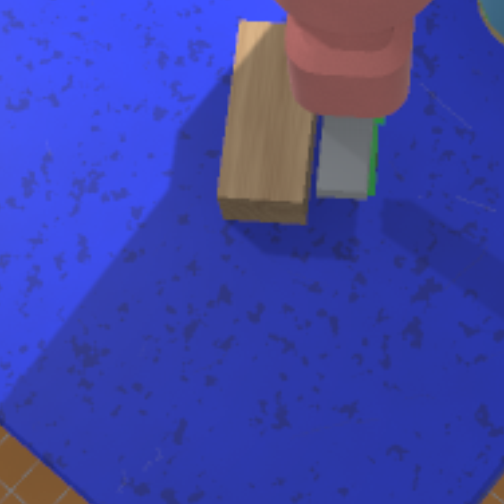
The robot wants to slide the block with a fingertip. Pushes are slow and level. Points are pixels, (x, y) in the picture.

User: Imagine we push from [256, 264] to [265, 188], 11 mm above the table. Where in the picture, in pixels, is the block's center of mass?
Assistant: [272, 121]

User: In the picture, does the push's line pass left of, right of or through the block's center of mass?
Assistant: Through it

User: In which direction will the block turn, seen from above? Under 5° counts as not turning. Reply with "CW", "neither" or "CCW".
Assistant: neither
